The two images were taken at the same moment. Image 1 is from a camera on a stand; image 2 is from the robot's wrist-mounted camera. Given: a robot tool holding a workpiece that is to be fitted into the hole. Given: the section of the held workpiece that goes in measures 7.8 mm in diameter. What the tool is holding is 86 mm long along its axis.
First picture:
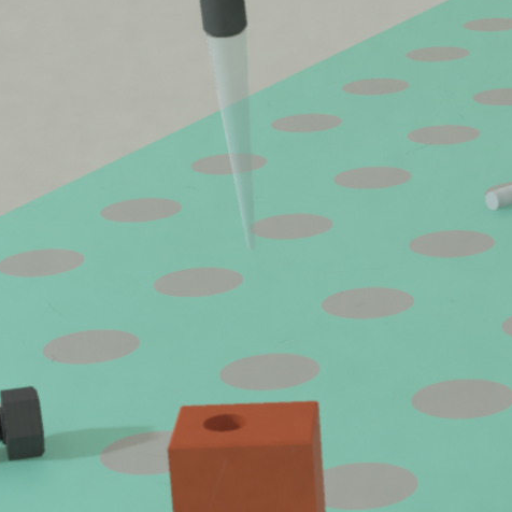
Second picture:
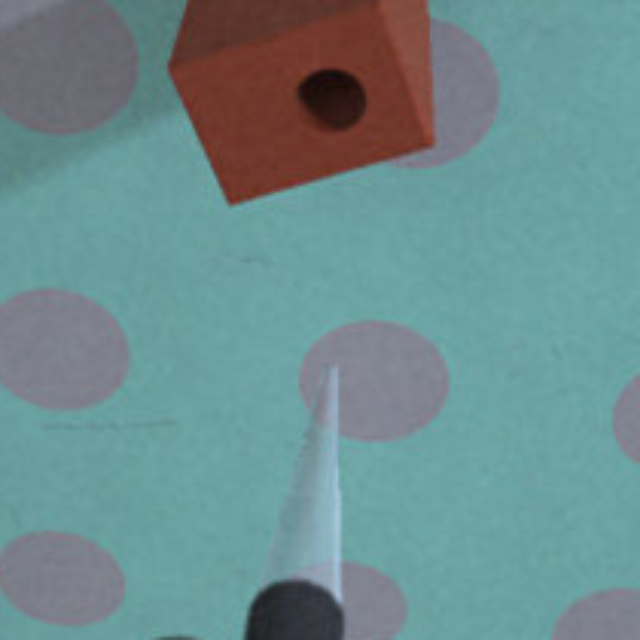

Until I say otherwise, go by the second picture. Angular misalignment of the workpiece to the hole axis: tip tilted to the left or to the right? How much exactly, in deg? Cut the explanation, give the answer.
Right, 2°

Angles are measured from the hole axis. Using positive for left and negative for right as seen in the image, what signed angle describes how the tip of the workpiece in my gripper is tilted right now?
-2°

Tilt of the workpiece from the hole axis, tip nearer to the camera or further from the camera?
Further

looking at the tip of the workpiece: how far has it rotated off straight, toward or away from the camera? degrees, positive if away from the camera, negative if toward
+8°

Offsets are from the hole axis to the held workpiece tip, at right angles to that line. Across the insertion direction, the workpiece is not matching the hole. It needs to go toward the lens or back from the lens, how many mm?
Toward the lens, 20 mm.
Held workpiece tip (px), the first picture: [251, 248]
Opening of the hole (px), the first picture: [225, 422]
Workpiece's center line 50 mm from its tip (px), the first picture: [224, 18]
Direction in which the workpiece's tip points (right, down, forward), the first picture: [0.07, 0.90, 0.43]
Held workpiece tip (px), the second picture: [330, 370]
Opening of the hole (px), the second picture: [330, 100]
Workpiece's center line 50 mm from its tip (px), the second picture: [294, 630]
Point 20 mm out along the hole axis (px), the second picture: [324, 177]
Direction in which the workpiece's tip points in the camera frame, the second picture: [0.09, -0.51, 0.86]
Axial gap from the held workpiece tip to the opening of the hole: 30 mm
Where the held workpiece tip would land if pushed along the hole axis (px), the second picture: [338, 236]
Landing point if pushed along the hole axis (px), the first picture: [261, 386]
